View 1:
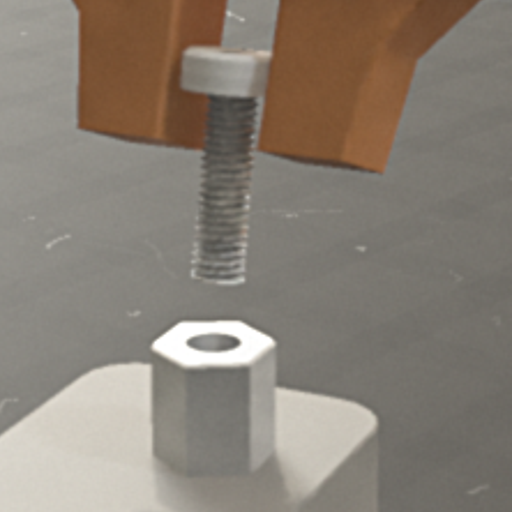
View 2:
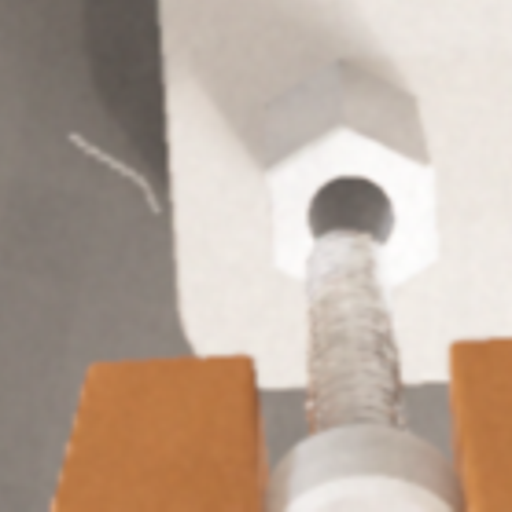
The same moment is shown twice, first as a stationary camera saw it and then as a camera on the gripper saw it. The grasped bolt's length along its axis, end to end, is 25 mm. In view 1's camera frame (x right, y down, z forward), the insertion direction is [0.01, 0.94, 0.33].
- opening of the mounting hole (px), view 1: x=213, y=342
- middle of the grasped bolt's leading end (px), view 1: x=217, y=279
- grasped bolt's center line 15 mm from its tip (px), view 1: x=228, y=143
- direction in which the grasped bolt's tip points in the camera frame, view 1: [-0.08, 0.98, 0.16]
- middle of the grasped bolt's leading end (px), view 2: x=345, y=265
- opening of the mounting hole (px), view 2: x=351, y=217
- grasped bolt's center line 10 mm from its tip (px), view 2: x=353, y=371
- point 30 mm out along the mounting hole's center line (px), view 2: x=375, y=464
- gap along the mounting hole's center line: 7.6 mm
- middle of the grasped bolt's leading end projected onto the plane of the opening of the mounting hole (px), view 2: x=341, y=215
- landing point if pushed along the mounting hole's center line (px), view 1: x=218, y=344

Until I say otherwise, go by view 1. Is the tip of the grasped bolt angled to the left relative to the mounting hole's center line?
yes

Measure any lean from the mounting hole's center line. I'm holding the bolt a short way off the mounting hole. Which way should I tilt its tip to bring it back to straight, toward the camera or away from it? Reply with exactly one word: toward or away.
away

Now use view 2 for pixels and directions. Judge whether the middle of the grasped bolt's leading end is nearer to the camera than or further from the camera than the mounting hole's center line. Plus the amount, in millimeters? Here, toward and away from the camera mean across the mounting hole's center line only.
0.2 mm nearer
